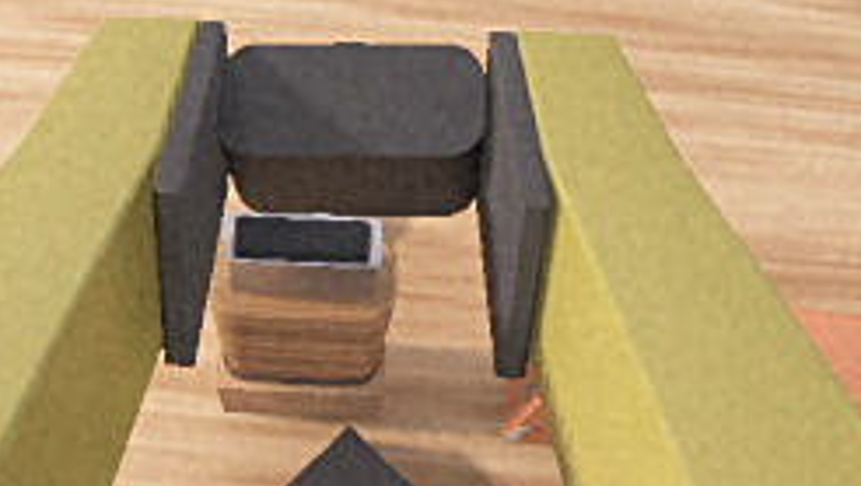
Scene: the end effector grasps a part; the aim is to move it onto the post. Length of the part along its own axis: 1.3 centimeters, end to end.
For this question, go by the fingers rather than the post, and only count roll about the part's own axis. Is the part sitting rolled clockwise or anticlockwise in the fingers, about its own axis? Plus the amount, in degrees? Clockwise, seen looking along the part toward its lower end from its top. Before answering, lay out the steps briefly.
Across its lower end, its midline runs from (237, 163) to (478, 164)
Square in the fingers, that would run from (237, 163) to (478, 164)
So it's rolled about 0°
So: 0°

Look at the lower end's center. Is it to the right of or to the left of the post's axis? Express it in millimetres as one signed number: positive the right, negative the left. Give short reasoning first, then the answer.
Lower end at (357, 164), post at (302, 240)
Gap along the axis ≈ 25.1 mm
Pushed straight on, it lands at (347, 244)
Its miss has a component of 45.4 px to the right
Scale that way ≈ 8.68 px/mm
Offset = 45.4 / 8.68 = 5.2 mm
So: +5.2

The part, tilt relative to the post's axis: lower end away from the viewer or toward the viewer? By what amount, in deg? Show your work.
If it were straight, the part would be seen about 22° from end-on
It's seen about 26° from end-on
Its top leans 26 - 22 = 4° away from the viewer, so its lower end points toward the viewer
So: toward, 4°

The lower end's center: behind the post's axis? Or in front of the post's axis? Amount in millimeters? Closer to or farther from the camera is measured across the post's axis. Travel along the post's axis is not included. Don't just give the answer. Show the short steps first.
Lower end at (357, 164), post at (302, 240)
Gap along the axis ≈ 25.1 mm
Pushed straight on, it lands at (347, 244)
Its miss has a component of 2.0 px toward the viewer
Scale that way ≈ 8.23 px/mm
Offset = 2.0 / 8.23 = 0.2 mm
So: in front, 0.2 mm

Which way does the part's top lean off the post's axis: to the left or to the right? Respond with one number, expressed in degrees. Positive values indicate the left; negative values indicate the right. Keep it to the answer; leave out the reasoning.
+6

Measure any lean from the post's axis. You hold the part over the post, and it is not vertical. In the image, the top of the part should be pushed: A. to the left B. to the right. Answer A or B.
B

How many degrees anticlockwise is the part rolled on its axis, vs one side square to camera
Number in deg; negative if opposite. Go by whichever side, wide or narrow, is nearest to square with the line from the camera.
-8

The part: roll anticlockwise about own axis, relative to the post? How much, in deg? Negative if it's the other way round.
0
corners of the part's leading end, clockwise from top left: (241, 112), (478, 113), (479, 218), (232, 215)
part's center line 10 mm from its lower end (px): (351, 114)
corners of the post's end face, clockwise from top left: (225, 211), (382, 218), (380, 268), (222, 261)
